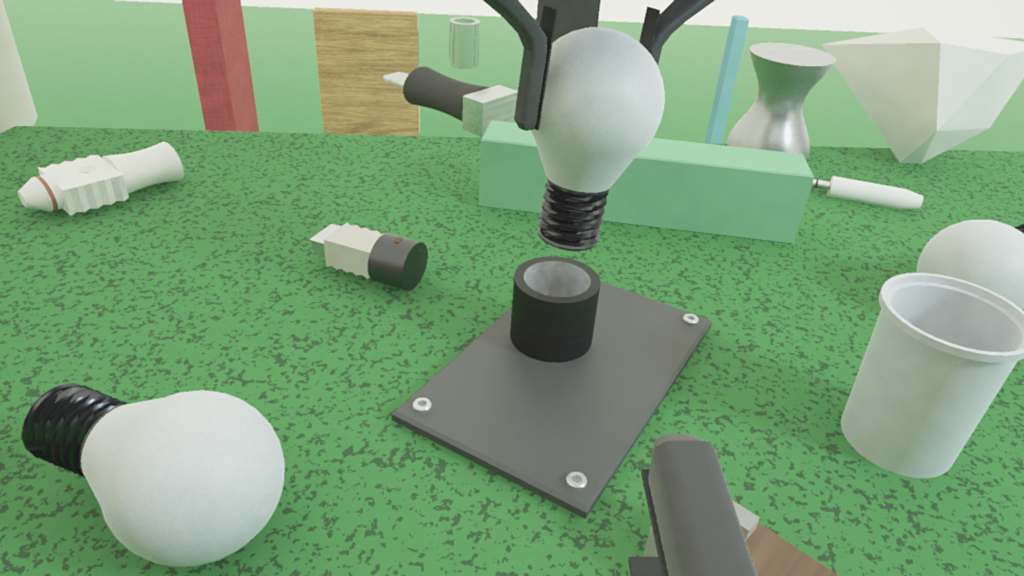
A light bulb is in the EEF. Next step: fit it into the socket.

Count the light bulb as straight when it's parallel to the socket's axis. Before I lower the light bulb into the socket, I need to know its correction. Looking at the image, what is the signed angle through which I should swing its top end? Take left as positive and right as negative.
4°

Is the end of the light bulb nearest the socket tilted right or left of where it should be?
left

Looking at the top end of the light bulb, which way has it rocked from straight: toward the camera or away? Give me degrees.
Away from the camera, 3°

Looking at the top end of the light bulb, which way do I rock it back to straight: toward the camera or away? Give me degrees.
Toward the camera, 3°

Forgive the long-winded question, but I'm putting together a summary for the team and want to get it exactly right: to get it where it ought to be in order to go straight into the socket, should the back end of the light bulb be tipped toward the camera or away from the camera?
Toward

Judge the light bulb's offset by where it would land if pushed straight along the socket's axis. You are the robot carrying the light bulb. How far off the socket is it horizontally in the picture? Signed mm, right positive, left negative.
+1.5 mm

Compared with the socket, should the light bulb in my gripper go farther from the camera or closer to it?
It should go closer to the camera.

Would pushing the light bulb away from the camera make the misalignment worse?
Yes
